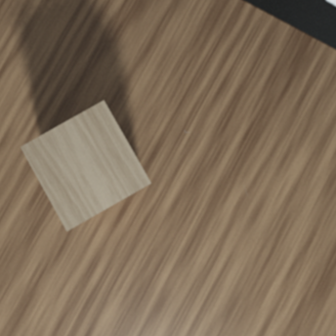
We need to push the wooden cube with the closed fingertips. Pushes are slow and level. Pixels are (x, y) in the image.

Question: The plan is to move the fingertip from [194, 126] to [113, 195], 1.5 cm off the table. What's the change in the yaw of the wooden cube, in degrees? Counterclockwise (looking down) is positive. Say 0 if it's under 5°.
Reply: -43
